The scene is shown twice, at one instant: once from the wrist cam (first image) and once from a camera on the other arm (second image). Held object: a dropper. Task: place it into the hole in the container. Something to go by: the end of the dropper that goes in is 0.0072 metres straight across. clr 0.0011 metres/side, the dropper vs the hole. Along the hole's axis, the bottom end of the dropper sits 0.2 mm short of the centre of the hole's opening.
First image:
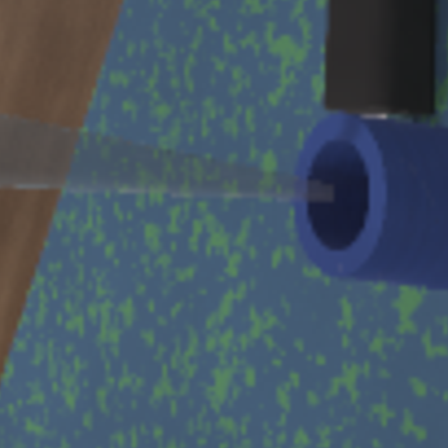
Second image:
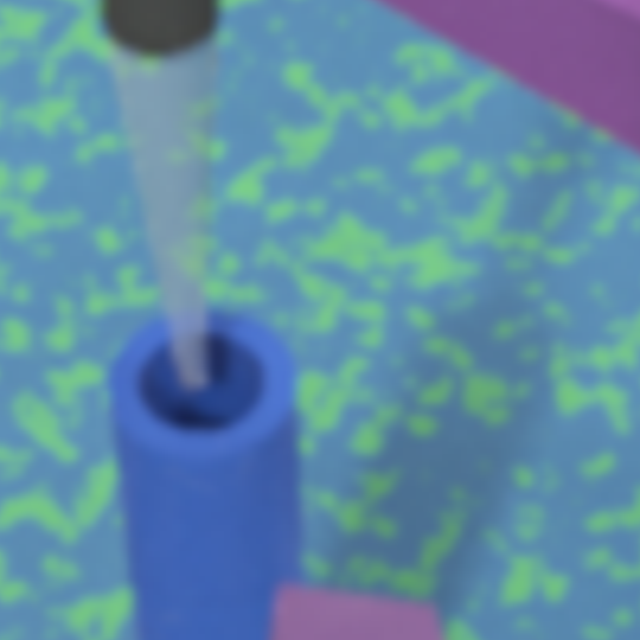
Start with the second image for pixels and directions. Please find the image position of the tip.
(190, 380)
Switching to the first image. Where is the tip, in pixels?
(330, 192)
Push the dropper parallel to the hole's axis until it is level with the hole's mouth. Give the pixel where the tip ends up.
(331, 192)
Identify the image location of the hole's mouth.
(336, 194)
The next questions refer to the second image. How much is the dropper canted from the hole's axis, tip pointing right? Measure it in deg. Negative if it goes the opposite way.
0
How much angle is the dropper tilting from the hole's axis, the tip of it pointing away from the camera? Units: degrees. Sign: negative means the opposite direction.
0
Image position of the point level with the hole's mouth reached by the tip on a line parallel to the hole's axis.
(191, 381)
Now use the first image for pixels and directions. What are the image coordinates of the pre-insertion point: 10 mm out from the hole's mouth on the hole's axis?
(221, 179)
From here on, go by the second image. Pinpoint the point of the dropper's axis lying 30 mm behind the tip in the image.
(166, 87)
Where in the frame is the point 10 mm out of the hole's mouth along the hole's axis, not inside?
(194, 290)
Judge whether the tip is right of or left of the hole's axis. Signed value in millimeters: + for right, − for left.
-0.8
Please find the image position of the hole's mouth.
(201, 381)
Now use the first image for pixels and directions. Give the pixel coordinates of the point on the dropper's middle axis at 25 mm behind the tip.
(42, 155)
